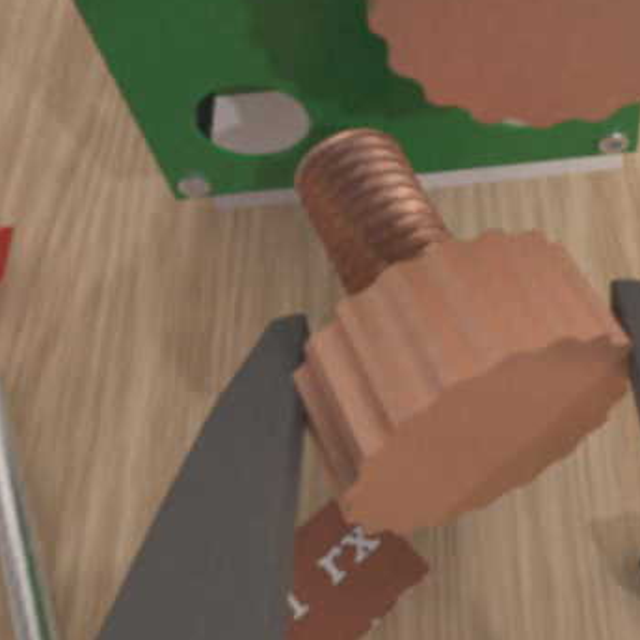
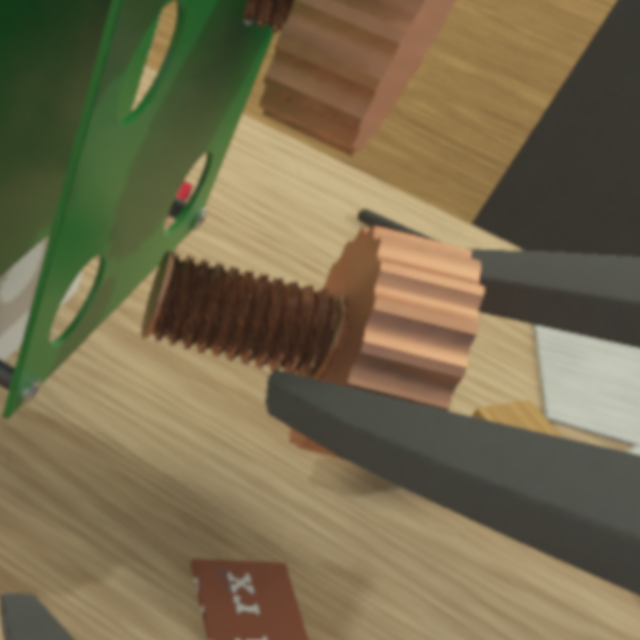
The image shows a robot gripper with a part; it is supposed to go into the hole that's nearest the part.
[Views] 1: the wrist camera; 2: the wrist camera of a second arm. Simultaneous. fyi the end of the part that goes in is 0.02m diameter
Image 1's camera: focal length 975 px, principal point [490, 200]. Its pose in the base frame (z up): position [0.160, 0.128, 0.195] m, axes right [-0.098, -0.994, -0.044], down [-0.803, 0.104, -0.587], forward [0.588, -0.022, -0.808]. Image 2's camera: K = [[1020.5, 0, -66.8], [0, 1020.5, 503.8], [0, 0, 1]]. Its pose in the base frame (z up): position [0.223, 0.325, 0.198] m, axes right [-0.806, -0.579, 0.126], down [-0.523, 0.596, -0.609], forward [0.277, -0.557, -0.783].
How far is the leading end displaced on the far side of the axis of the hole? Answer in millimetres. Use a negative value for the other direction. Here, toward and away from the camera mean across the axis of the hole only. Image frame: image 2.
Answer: 14.4

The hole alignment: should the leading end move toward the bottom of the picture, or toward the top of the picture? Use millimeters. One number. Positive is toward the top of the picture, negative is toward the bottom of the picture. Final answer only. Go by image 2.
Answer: -8.6

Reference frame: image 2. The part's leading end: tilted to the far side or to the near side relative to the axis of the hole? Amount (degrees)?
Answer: Near side, 17 deg

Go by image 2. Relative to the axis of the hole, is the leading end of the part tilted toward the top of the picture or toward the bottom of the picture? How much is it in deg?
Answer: Down, 14 deg

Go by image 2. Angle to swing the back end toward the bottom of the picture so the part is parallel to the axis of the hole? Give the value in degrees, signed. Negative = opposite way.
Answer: 14
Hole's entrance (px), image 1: [251, 124]
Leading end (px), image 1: [345, 166]
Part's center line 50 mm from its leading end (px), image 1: [471, 394]
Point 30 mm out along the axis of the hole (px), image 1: [242, 264]
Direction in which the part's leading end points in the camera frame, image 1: [-0.46, -0.70, 0.55]
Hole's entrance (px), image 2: [78, 301]
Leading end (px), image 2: [153, 294]
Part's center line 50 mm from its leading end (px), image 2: [383, 352]
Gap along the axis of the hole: 10.0 mm
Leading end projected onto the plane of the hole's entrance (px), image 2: [113, 272]
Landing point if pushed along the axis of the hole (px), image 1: [344, 123]

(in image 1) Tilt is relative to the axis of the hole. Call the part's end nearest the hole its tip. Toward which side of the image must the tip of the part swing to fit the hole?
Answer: Right

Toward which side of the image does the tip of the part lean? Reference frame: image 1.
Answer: Left
